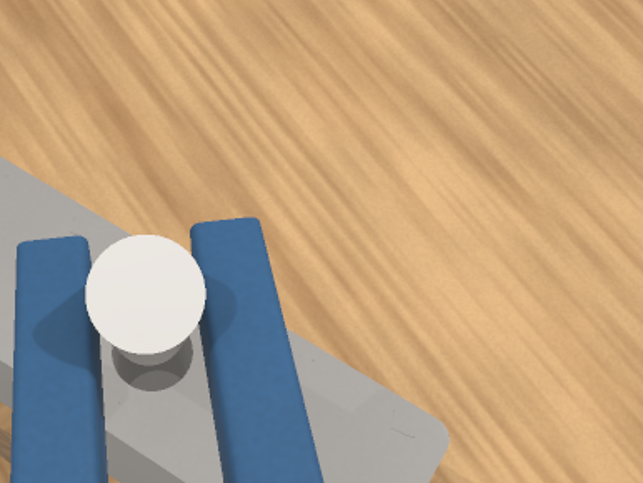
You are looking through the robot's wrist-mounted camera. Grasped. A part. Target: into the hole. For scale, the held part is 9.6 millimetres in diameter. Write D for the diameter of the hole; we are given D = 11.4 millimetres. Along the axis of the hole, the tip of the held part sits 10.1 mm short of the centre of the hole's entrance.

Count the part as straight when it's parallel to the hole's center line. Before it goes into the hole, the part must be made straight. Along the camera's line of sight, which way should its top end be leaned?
Away from the camera

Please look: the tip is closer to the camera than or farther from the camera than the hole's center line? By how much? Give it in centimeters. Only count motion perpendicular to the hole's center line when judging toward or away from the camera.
0.0 cm

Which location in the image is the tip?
(148, 328)

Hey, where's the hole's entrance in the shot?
(152, 352)

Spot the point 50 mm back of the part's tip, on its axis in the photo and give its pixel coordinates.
(145, 295)

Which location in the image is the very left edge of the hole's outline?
(112, 356)

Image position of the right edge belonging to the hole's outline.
(192, 347)

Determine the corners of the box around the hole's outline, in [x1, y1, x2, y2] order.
[111, 314, 192, 391]

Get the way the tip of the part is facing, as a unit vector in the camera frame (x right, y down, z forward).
[-0.04, 0.14, 0.99]

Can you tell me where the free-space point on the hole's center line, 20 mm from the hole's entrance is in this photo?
(146, 297)

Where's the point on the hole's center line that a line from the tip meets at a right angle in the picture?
(149, 326)

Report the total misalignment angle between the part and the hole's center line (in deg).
18 degrees
